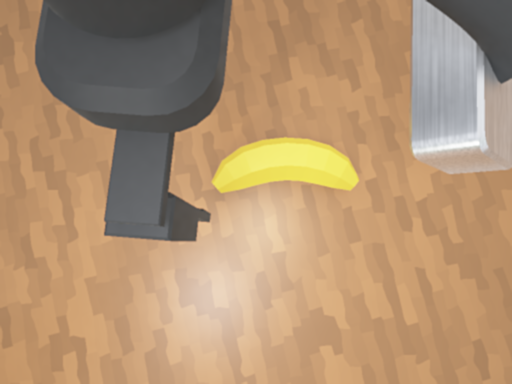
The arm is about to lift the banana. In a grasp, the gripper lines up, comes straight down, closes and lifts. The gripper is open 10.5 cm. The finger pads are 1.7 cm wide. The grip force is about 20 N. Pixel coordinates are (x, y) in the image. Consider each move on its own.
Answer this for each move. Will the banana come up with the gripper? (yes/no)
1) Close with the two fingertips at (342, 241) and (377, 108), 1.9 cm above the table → no
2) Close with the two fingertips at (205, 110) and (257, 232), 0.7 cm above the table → yes
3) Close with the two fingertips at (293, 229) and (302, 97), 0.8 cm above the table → yes
